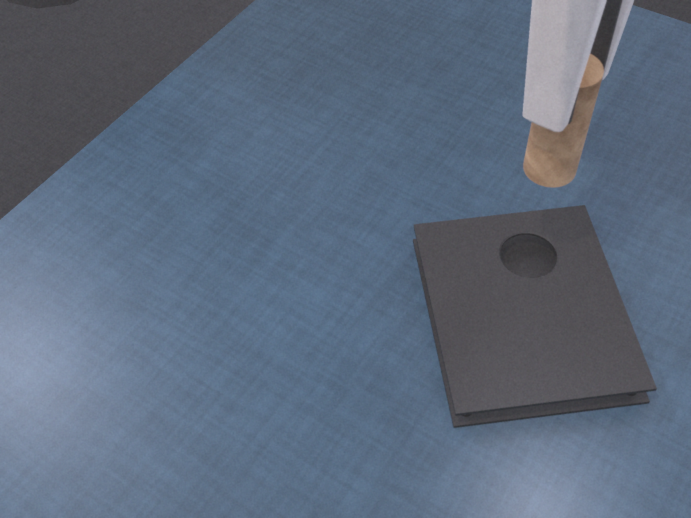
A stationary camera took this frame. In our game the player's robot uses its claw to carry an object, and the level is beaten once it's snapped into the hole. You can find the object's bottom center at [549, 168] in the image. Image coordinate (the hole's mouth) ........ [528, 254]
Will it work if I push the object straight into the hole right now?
Yes. It's lined up and straight, so slide it straight in.
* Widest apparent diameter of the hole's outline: 57 px
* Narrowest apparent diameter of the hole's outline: 44 px
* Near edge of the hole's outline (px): [523, 275]
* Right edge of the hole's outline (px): [557, 260]
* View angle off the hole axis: 38.9°
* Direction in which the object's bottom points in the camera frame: [0.03, 0.61, 0.80]
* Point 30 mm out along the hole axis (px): [540, 204]
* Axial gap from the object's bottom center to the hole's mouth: 49.6 mm
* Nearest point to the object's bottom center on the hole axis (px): [548, 167]
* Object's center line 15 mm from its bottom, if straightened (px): [556, 137]
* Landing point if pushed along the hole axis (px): [529, 254]
